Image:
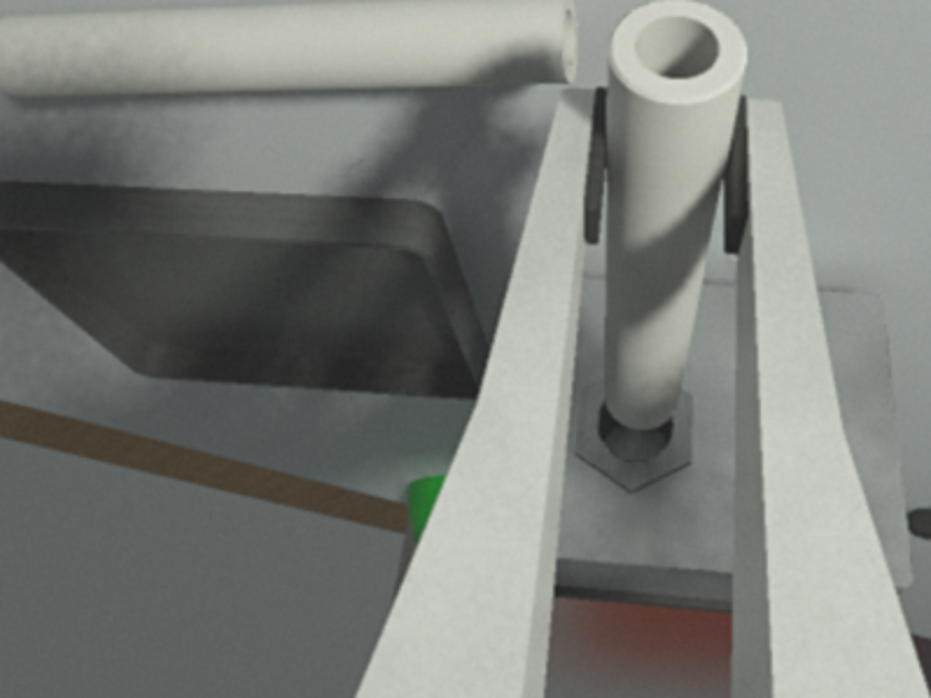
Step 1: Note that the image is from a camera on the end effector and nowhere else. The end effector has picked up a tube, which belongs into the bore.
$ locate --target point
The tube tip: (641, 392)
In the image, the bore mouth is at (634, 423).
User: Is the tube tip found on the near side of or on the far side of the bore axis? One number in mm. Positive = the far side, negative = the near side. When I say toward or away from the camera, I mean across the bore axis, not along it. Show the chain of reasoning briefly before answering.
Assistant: Leading end at (641, 392), bore at (634, 423)
Gap along the axis ≈ 24.8 mm
Pushed straight in, it lands at (641, 427)
Its miss has a component of 4.0 px to the near side
Scale that way ≈ 3.77 px/mm
Offset = 4.0 / 3.77 = 1.1 mm
So: -1.1
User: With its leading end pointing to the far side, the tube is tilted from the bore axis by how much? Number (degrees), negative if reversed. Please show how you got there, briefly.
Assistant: Leading end at (641, 392)
50 mm back along its center line: (650, 300)
If it were straight, that would be at (640, 299)
The difference has a component of 0.8 px to the near side
At about 4.67 px/mm, that's 0.8 / 4.67 = 0.2 mm
Its tail end leans asin(0.2 / 50) = 0° that way
So: 0
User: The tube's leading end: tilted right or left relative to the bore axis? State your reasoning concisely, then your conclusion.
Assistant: Leading end at (641, 392)
50 mm back along its center line: (650, 300)
If it were straight, that would be at (640, 299)
The difference has a component of 10.6 px right
At about 5.16 px/mm, that's 10.6 / 5.16 = 2.1 mm
Its tail end leans asin(2.1 / 50) = 2° that way, so its leading end points left
So: Left
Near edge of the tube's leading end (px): (642, 429)
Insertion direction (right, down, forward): [0.06, 0.57, 0.82]
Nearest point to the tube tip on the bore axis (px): (633, 388)
